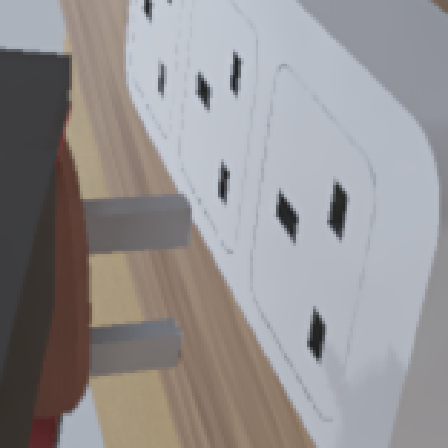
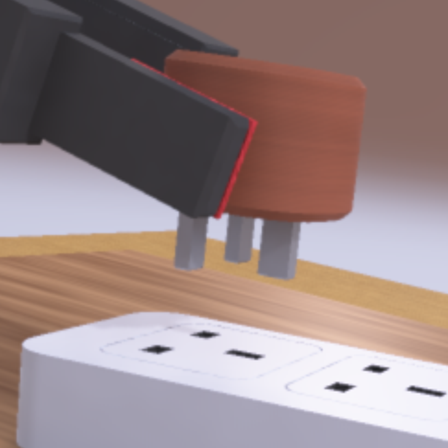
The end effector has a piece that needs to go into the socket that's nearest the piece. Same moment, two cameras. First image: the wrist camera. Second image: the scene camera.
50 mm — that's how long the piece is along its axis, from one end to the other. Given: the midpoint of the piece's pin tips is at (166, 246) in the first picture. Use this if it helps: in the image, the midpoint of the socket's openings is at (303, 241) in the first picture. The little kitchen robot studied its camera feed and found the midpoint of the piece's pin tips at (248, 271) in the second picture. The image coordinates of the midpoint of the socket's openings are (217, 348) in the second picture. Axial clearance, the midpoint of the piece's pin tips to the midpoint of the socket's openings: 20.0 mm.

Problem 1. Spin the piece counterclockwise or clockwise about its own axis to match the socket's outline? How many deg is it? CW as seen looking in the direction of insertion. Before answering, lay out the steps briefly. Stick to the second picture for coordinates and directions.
Across its tip, its midline runs from (206, 263) to (290, 279)
Matched to the socket, that would run from (205, 263) to (291, 279)
So it's rolled about 2° clockwise
So: Counterclockwise, 2 deg
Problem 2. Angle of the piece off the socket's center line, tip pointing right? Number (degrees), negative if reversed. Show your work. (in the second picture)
Tip at (248, 271)
50 mm back along its center line: (269, 64)
If it were straight, that would be at (268, 64)
The difference has a component of 1.6 px right
At about 4.39 px/mm, that's 1.6 / 4.39 = 0.4 mm
Its back end leans asin(0.4 / 50) = 0° that way
So: 0
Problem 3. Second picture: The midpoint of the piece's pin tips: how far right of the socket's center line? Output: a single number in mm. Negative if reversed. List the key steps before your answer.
Tip at (248, 271), socket at (217, 348)
Gap along the axis ≈ 20.0 mm
Pushed straight in, it lands at (240, 351)
Its miss has a component of 23.8 px right
Scale that way ≈ 4.21 px/mm
Offset = 23.8 / 4.21 = 5.7 mm
So: 5.7
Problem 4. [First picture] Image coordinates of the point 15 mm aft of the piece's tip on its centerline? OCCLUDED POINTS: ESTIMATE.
(68, 254)
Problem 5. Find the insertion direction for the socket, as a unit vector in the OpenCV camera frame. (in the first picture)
[0.93, -0.03, 0.36]
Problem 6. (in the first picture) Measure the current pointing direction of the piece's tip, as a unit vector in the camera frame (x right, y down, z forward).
[0.93, -0.04, 0.36]
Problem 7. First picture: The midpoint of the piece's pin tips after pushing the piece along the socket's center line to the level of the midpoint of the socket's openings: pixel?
(289, 235)
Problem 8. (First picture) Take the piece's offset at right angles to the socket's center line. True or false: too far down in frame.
False
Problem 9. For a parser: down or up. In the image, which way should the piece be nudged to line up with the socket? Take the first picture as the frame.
down
